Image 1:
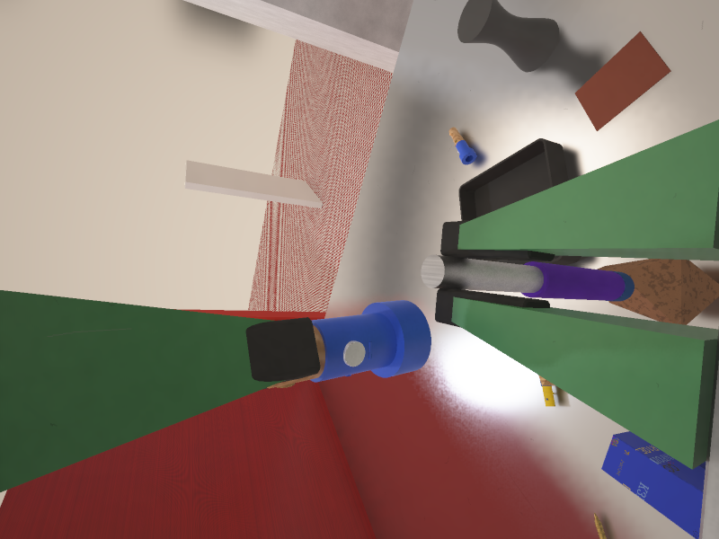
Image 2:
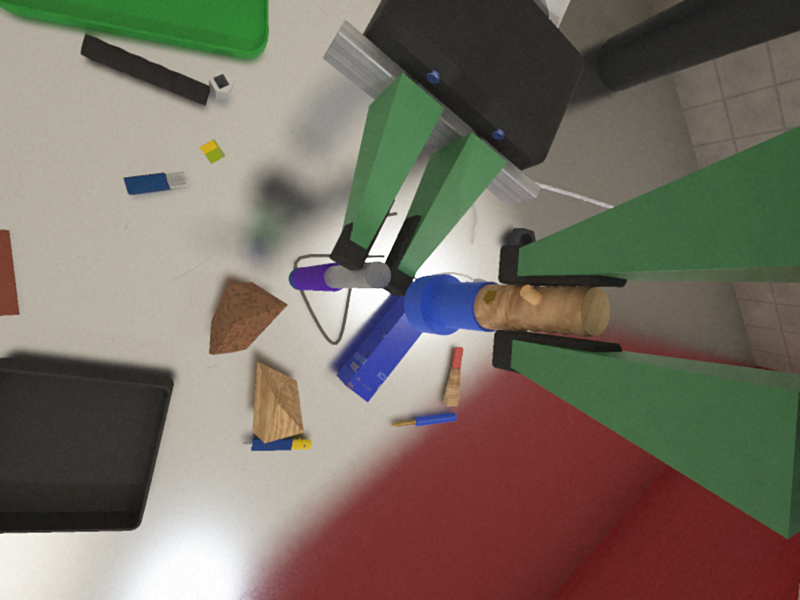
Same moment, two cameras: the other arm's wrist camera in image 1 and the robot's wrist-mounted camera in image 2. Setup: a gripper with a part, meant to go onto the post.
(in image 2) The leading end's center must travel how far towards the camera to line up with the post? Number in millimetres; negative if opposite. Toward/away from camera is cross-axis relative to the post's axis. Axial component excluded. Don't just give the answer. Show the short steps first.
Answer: Image 2: leading end at [428, 304], post at [377, 275]
Image 1: leading end at [406, 335], post at [432, 271]
Let g be the gap along the axis, d the offset away from image 2's camera, and s the offset downward in image 2
s ≈ 10.3 mm
In image 2 it looks 17.9 mm out along the axis: 0.4 g + 0.91 d - 0.08 s = 17.9
In image 1 it looks 6.2 mm out along the axis: 0.73 g - 0.3 d + 0.62 s = 6.2
Solving: g = 6.9 mm, d = 17.5 mm
So: 17.5

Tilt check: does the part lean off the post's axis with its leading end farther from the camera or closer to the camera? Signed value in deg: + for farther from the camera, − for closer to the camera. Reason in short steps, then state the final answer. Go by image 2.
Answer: If it were straight, the part would be seen about 30° from end-on
It's seen about 36° from end-on
Its back end leans 36 - 30 = 6° farther from the camera, so its leading end points closer to the camera
So: -6

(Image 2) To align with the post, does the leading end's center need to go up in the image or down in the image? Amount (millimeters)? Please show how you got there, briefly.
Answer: Leading end at [428, 304], post at [377, 275]
Gap along the axis ≈ 7.1 mm
Pushed straight on, it lands at [418, 303]
Its miss has a component of 27.3 px down in the image
Scale that way ≈ 2.66 px/mm
Offset = 27.3 / 2.66 = 10.3 mm
So: up, 10.3 mm
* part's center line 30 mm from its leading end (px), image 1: [320, 349]
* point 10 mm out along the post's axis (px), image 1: [407, 269]
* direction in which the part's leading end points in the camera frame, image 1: [0.81, -0.02, 0.58]
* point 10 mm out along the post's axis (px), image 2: [389, 274]
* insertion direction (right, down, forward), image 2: [-0.45, -0.03, 0.89]
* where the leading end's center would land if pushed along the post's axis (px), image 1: [423, 334]
